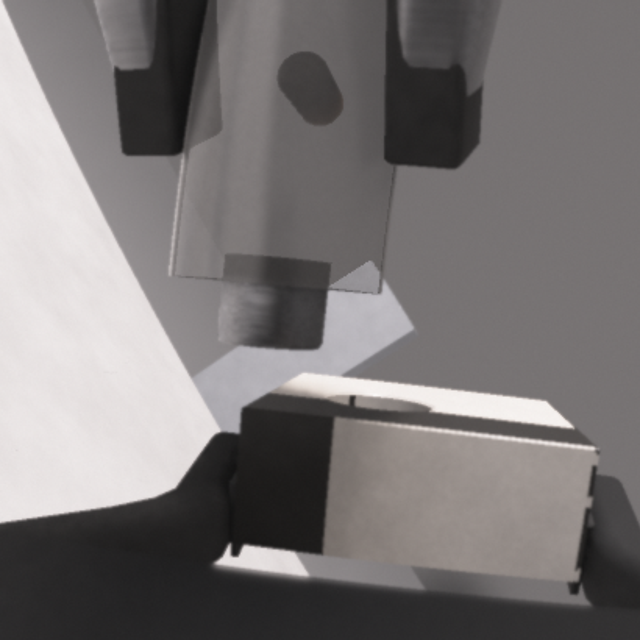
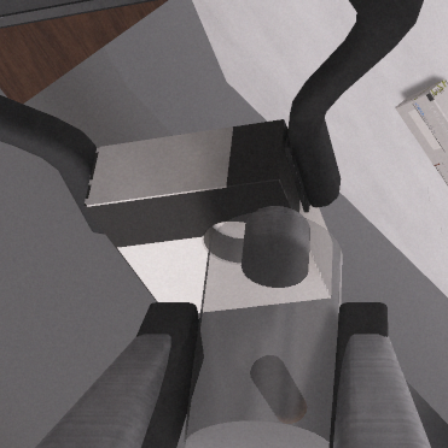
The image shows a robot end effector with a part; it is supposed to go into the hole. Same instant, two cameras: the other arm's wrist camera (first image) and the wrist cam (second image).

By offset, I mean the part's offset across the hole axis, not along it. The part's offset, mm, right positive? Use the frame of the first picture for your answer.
-14.3 mm
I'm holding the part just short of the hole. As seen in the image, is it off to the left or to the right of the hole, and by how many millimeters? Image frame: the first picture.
To the left, 14.3 mm
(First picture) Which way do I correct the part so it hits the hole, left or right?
right
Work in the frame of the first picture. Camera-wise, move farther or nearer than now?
Farther
